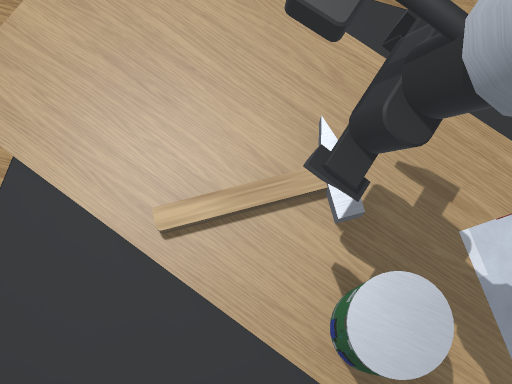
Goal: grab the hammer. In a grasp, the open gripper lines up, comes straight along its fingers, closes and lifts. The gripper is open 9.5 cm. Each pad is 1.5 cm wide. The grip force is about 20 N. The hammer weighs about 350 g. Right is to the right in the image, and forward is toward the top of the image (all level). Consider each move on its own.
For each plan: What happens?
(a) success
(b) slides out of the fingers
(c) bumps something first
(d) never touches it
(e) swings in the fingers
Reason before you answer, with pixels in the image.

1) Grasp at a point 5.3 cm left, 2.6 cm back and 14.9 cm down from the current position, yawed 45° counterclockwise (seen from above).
Open fingertips: (258, 143) and (281, 247)
Their height above the table: 0.8 cm
Way in: clear.
The fingers overlap it by 1.3 cm from their tips.
Width at the pads: 2.2 cm
Once gripped, the pads press on it head-on.
Weight: about 350 g
Center of mass: (328, 179)
The pads can hold that.
Answer: a

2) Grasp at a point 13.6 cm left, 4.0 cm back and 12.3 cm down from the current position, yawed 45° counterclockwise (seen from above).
Open fingertips: (161, 151) and (182, 260)
Their height above the table: 3.4 cm
Way in: clear.
Between the pads: nothing. They close 1.4 cm short of it.
Answer: d

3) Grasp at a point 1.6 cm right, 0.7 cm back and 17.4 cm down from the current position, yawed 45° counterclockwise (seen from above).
Open fingertips: (332, 132) and (356, 230)
Their height above the table: -1.7 cm
Way in: a finger hits the table at (348, 123).
Answer: c

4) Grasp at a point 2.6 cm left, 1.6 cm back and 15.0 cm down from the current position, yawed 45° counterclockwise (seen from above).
Open fingertips: (288, 134) and (312, 236)
Their height above the table: 0.7 cm
Way in: clear.
The fingers overlap it by 1.4 cm from their tips.
Width at the pads: 2.1 cm
Once gripped, the pads press on it head-on.
Weight: about 350 g
Center of mass: (328, 179)
The pads can hold that.
Answer: a

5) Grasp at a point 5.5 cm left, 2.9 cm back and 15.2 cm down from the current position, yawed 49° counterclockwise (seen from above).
Open fingertips: (252, 148) and (282, 250)
Their height above the table: 0.5 cm
Way in: clear.
The fingers overlap it by 1.7 cm from their tips.
Width at the pads: 2.1 cm
Once gripped, the pads press on it head-on.
Weight: about 350 g
Center of mass: (328, 179)
The pads can hold that.
Answer: a
